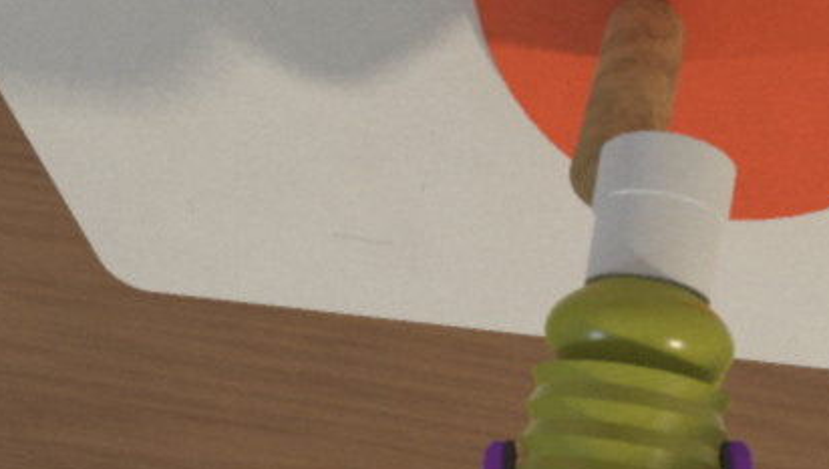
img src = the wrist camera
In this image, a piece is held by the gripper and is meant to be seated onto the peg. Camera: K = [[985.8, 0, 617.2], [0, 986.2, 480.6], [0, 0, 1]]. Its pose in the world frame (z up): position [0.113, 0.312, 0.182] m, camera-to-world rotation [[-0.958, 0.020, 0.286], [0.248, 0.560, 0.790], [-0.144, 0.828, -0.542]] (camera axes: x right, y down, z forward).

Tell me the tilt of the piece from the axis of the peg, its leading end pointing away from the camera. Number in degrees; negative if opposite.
-26.9

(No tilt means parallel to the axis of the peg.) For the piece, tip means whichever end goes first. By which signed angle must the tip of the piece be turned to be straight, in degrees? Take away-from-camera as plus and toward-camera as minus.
+26.9°

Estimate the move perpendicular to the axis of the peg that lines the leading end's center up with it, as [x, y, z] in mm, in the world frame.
[12.4, 9.1, 0.0]

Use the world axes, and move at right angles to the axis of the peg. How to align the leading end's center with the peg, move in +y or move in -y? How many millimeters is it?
+y, 9.1 mm

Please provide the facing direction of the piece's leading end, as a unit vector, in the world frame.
[-0.14, -0.43, -0.89]

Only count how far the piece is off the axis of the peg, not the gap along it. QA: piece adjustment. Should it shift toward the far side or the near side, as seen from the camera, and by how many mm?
Far side, 13.2 mm

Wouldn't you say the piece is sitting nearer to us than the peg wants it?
Yes

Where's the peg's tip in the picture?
[612, 188]

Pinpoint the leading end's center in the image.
[668, 162]

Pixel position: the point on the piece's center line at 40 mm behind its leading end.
[626, 420]

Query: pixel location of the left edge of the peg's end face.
[579, 181]

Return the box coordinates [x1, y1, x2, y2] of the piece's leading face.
[601, 130, 735, 191]

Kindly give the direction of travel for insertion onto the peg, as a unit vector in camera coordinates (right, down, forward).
[0.14, -0.83, 0.54]

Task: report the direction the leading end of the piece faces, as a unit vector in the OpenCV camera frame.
[0.16, -0.98, 0.10]

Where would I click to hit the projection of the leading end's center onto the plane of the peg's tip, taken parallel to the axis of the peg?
[673, 133]

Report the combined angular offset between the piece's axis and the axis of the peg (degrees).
26.9°
